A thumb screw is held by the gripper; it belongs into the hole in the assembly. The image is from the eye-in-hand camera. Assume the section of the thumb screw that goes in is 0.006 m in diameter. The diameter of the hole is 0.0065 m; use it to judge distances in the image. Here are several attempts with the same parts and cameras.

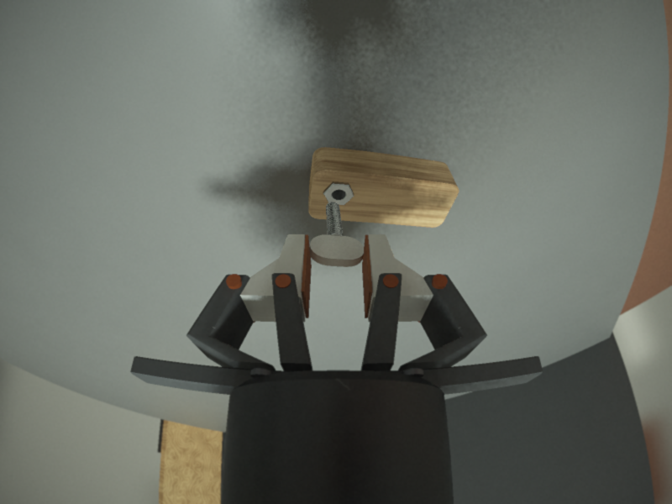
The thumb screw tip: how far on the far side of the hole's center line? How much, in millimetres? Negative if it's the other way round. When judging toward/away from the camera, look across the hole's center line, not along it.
-4.0
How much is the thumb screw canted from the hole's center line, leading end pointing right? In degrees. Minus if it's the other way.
-1
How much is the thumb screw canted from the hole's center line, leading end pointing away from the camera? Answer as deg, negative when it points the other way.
13
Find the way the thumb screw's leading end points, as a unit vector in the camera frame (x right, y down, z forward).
[-0.06, -0.63, 0.78]

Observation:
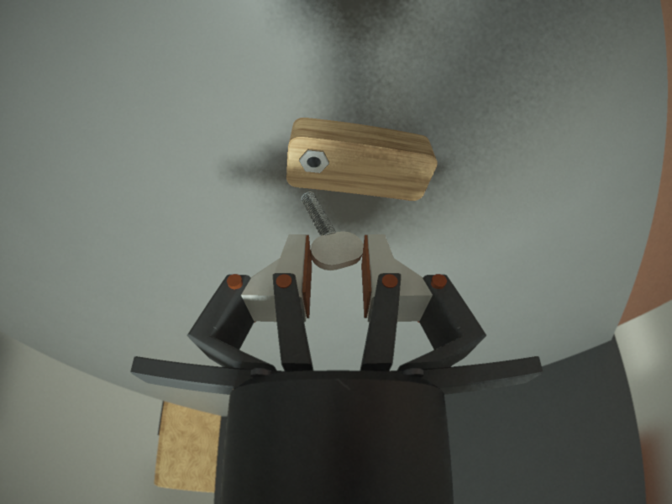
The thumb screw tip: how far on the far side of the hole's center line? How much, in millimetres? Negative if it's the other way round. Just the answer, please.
-2.3
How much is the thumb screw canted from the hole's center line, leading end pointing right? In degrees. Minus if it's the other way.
-24
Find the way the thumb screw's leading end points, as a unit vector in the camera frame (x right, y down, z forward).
[-0.40, -0.74, 0.54]

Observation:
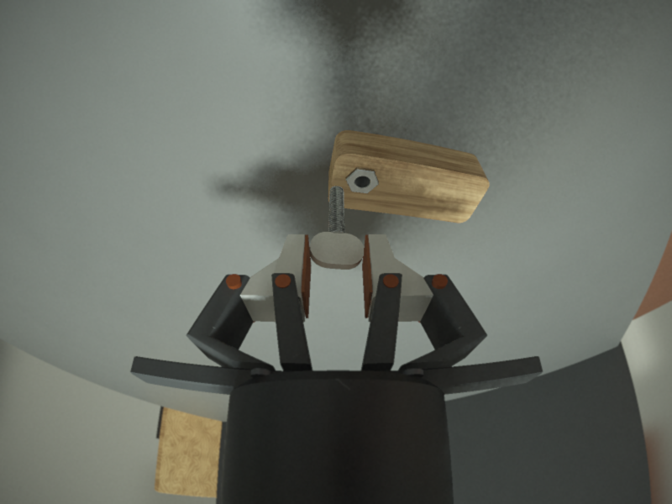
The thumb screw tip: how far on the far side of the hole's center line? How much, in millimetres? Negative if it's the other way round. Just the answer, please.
-1.1
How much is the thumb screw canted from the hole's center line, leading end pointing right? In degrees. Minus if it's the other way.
0
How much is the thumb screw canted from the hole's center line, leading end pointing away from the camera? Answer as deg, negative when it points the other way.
-3
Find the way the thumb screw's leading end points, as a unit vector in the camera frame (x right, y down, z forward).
[0.00, -0.83, 0.56]

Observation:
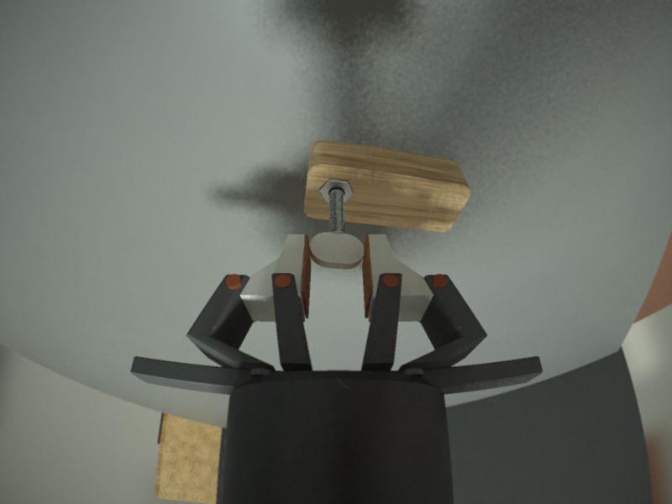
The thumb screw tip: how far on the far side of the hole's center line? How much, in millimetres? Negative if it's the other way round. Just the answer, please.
0.0
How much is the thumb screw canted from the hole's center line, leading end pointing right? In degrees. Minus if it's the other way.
0
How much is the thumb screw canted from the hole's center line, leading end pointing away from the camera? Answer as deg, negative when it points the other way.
0
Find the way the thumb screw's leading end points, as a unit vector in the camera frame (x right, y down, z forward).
[0.00, -0.79, 0.62]

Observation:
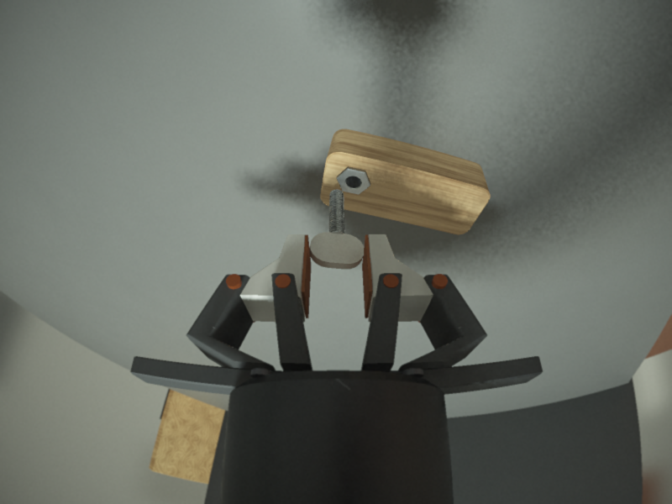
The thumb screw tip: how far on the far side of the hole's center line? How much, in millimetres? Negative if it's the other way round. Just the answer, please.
4.3
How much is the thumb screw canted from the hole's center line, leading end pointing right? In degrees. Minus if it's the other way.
-8
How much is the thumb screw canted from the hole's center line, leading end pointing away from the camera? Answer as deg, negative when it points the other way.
1
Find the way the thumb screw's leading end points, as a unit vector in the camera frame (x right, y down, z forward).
[0.00, -0.79, 0.62]
